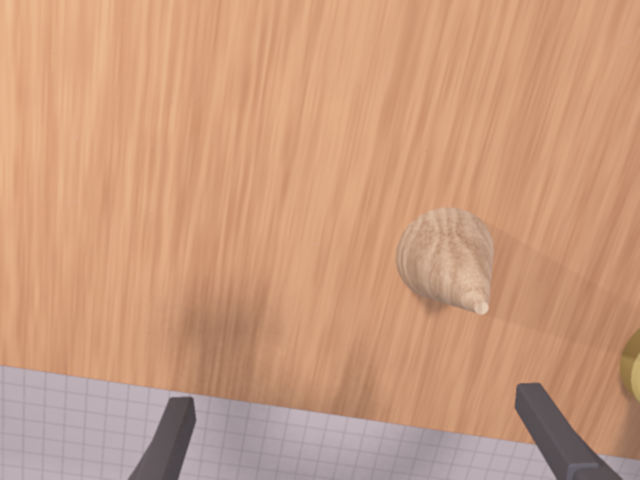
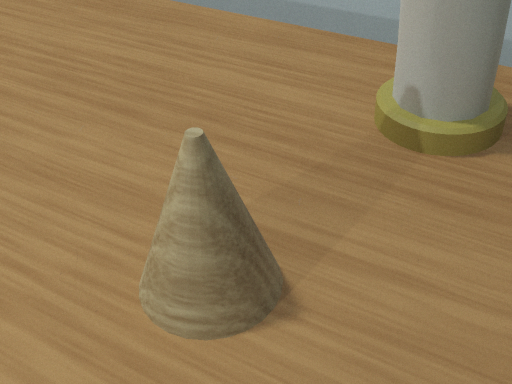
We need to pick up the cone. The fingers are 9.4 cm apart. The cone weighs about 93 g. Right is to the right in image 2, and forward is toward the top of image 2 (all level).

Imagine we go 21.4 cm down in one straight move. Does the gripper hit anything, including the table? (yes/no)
no
